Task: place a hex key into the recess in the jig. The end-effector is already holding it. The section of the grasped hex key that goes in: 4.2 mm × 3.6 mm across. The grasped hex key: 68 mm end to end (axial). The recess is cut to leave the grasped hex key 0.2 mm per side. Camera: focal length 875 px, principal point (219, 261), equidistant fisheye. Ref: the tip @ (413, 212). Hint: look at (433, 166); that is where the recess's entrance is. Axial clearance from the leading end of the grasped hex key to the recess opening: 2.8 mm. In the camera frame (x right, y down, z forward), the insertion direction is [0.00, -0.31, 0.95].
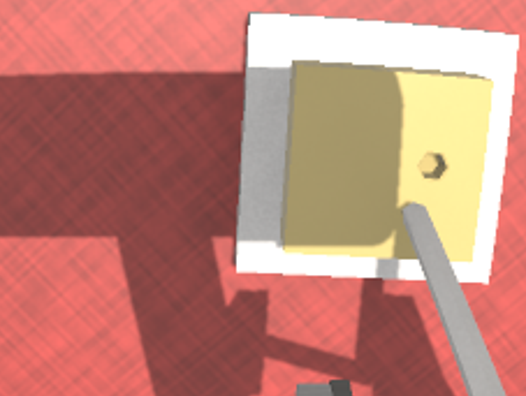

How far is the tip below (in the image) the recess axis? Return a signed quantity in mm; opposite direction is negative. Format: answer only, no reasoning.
7
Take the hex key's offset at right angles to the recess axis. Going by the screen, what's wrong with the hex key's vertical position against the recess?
It's low
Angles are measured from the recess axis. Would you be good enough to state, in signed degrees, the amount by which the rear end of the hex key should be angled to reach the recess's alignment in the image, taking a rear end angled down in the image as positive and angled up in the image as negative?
-14°
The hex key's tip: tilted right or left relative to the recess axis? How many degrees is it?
1° left
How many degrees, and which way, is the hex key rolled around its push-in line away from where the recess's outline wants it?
17° clockwise.
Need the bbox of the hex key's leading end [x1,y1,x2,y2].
[402, 201, 425, 223]
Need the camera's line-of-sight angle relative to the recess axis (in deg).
18
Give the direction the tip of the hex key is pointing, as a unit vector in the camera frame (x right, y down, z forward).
[-0.02, -0.54, 0.84]
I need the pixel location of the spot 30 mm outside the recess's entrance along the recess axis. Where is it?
(489, 218)
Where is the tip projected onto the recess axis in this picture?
(437, 170)
